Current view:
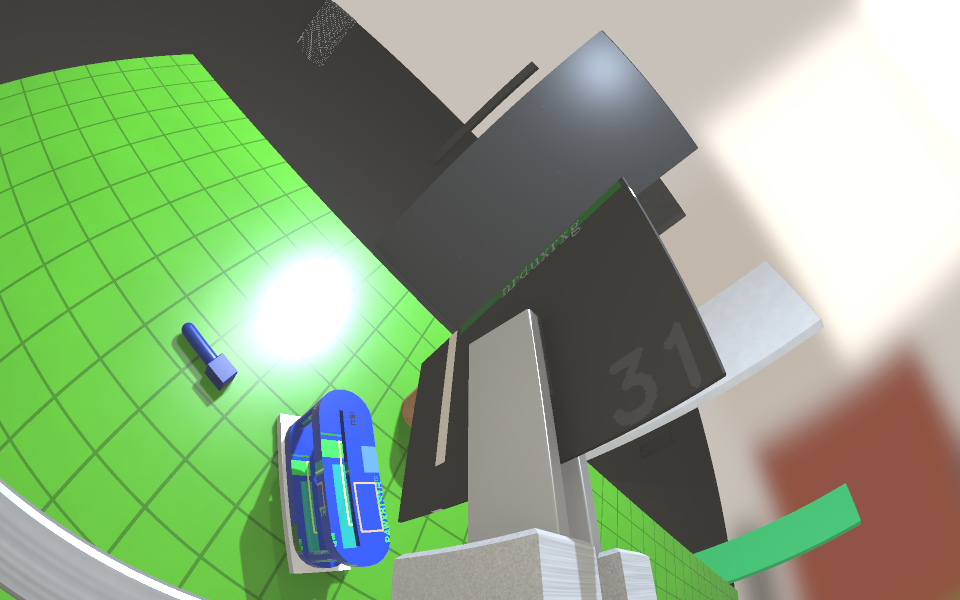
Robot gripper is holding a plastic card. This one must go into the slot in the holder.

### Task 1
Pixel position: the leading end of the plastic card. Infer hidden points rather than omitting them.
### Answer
[411, 435]
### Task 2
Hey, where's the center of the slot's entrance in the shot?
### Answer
[347, 475]
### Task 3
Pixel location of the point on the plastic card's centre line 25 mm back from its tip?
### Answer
[458, 402]
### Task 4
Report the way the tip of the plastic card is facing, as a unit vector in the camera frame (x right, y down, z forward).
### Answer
[-0.61, 0.58, 0.55]
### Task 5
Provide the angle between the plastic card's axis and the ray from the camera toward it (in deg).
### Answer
35.3
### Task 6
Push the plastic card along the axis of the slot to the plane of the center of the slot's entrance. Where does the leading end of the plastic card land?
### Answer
[342, 470]
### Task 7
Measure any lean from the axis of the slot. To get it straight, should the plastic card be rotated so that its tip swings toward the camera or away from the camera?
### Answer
Toward the camera
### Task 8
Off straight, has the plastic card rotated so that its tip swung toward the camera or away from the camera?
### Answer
Away from the camera
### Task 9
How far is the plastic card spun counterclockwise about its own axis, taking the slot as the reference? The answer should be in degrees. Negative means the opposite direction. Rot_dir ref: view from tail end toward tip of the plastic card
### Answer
-19.4
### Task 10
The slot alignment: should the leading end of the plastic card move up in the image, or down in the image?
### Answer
down
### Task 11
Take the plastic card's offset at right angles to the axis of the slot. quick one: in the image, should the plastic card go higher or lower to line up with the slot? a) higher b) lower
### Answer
b
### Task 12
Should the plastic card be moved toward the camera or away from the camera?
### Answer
away from the camera
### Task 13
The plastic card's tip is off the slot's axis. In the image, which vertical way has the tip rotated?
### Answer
Down
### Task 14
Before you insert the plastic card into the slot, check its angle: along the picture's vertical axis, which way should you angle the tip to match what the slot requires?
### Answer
Up
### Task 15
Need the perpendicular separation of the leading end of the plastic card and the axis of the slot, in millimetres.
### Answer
2.8
